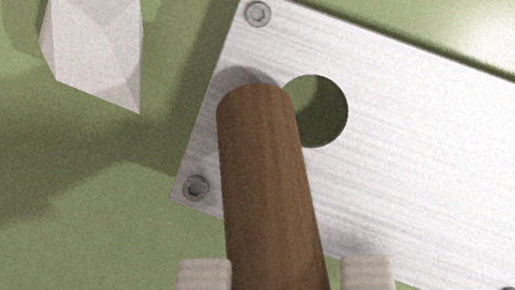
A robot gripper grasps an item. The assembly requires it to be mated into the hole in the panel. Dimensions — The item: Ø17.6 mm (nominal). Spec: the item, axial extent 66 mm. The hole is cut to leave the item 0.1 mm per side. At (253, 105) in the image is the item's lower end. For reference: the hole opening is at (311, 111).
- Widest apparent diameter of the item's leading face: 59 px
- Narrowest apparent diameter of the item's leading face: 43 px
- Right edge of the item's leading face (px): (283, 101)
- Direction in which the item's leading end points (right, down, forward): [-0.18, -0.57, 0.80]
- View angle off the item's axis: 44.0°

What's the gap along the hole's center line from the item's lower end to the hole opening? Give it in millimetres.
Can't tell exactly when looking along the axis: about 0 to 9 mm. A look from the side would help.
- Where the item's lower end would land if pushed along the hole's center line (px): (256, 100)

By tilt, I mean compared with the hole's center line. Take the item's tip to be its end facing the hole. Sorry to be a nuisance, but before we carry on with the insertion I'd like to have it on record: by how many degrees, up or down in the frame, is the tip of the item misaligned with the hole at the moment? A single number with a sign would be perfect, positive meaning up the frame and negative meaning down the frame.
+31.6°

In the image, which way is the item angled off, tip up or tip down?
Tip up

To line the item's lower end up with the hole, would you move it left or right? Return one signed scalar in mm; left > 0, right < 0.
-13

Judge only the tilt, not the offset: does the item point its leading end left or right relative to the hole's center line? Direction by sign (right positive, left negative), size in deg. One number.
-10.3

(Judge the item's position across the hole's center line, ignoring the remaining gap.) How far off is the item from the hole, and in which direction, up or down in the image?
3 mm up

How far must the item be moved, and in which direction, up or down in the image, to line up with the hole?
3 mm down
